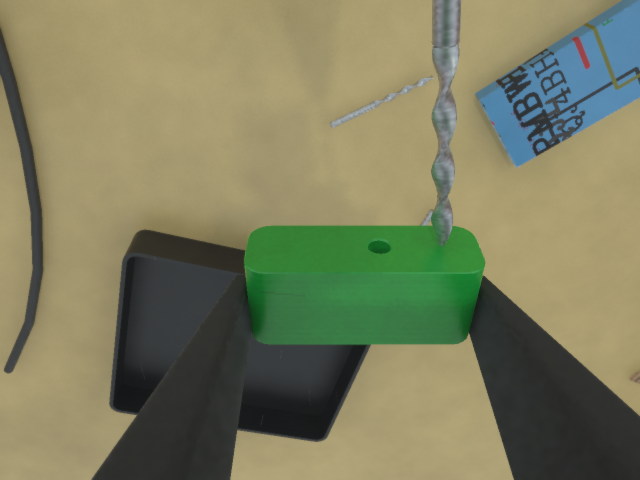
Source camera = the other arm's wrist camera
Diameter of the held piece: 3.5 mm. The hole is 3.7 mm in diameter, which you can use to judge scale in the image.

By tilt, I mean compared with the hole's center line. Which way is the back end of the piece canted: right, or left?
It's canted left.
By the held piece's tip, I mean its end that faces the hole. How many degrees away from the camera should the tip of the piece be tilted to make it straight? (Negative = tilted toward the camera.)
-2°
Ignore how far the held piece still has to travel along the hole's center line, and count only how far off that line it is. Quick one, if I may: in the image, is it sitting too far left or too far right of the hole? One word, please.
right
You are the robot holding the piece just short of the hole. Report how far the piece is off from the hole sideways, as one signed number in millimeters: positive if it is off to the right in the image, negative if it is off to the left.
+9.8 mm
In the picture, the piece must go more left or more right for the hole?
More left
